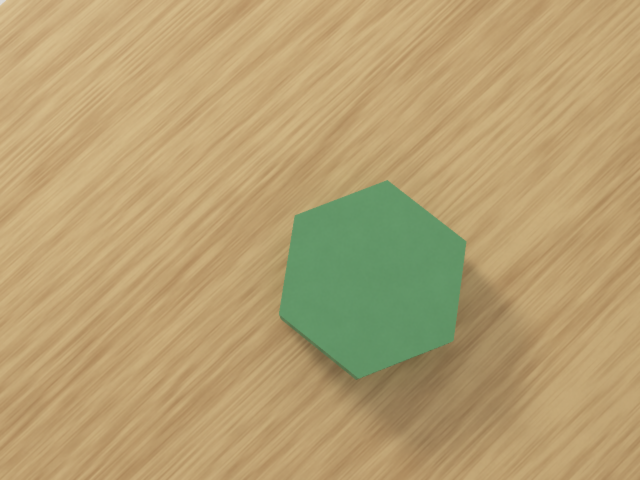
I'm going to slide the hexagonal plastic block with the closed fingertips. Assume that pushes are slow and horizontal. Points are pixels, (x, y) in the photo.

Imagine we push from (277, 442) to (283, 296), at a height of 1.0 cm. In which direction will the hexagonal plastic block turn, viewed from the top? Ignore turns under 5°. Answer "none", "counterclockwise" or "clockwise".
clockwise
